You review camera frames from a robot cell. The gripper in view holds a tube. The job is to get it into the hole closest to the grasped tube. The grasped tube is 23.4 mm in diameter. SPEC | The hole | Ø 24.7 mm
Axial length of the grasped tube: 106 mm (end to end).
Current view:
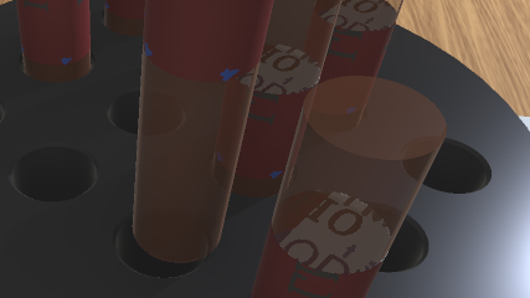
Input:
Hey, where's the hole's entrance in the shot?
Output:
(162, 240)
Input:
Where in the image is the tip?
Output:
(176, 231)
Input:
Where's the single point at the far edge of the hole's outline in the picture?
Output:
(165, 208)
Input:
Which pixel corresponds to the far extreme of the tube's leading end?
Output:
(179, 203)
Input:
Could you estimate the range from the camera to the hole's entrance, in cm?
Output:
17.1 cm
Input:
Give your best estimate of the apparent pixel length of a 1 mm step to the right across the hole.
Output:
3.8
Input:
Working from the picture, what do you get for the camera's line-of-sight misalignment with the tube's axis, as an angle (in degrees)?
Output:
43
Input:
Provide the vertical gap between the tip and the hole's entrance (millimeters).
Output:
1.7
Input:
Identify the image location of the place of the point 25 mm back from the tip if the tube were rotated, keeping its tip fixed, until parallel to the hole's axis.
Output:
(185, 154)
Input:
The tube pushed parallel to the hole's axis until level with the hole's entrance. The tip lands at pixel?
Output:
(175, 235)
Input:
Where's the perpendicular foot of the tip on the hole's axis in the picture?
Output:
(162, 235)
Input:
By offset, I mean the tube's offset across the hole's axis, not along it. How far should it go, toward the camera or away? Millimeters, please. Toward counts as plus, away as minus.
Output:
+2.1 mm
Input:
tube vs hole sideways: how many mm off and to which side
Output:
3.5 mm, right
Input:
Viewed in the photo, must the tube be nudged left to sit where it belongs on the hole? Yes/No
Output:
Yes
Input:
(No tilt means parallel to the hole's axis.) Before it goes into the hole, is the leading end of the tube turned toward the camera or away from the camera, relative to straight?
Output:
away
